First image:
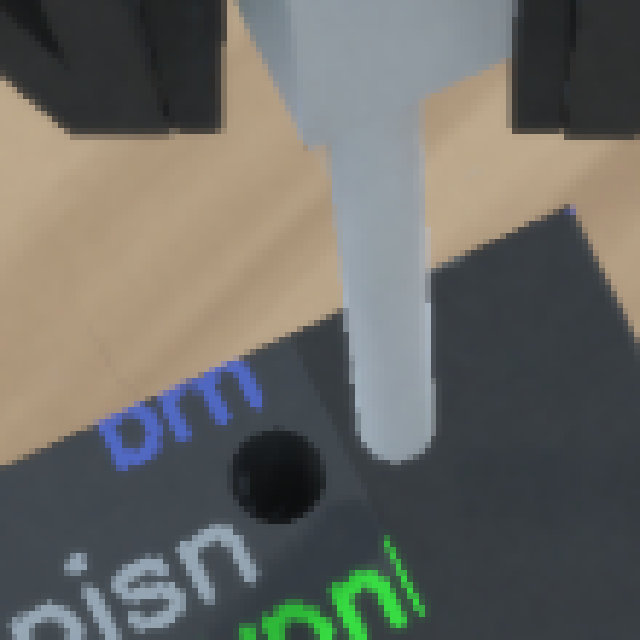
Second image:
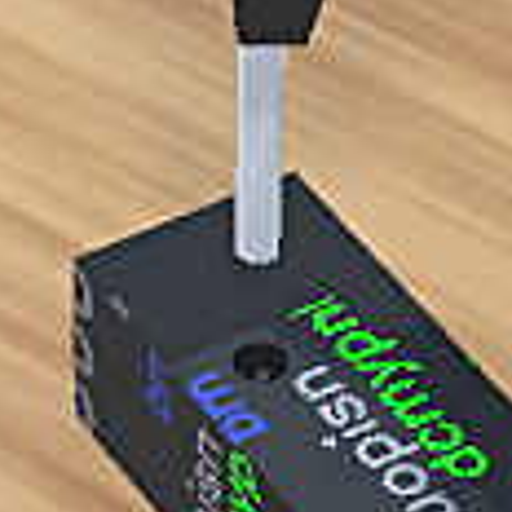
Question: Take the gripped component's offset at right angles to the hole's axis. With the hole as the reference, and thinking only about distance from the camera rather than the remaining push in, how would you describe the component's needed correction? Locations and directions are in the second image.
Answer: Closer to the camera
